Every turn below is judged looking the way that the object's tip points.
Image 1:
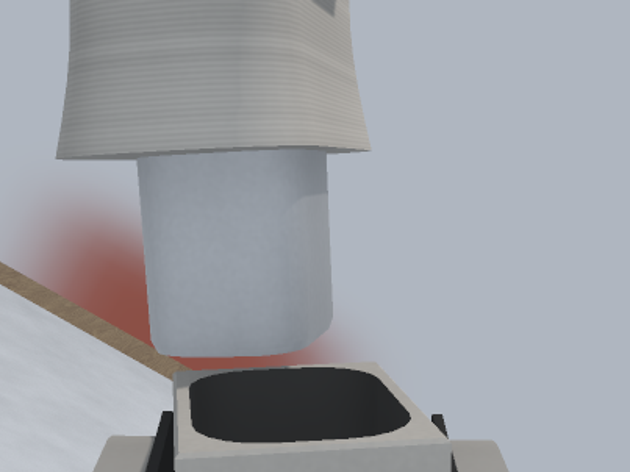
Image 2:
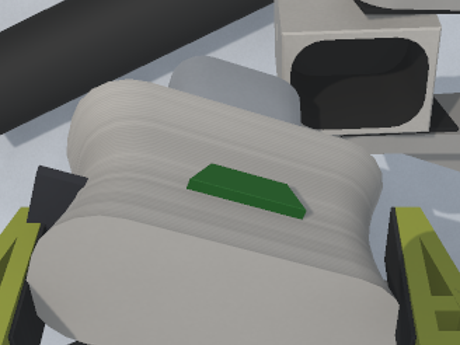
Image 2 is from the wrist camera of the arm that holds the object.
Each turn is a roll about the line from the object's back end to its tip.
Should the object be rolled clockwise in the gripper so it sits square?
No
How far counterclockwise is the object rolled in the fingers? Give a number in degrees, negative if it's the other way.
-19.1
